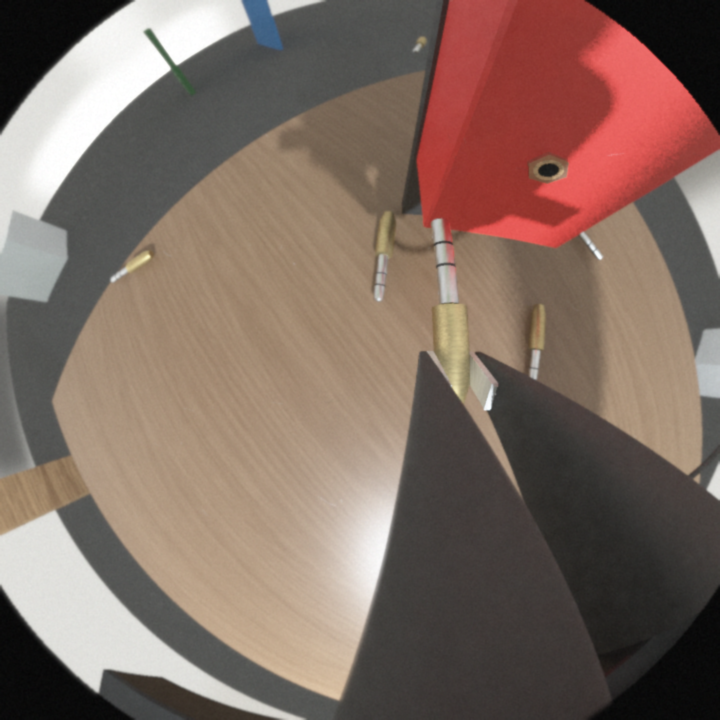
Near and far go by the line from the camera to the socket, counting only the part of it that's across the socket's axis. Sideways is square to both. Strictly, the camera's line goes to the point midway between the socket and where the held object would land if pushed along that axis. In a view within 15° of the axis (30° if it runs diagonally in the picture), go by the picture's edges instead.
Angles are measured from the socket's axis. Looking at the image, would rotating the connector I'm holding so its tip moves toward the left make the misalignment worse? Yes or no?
Yes
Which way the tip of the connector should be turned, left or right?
It should be turned to the right.
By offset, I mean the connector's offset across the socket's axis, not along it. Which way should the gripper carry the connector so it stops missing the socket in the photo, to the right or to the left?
It should carry it to the right.
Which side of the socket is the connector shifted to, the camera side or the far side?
The far side, 9.2 mm.
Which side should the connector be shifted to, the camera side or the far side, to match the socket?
The camera side, 9.2 mm.
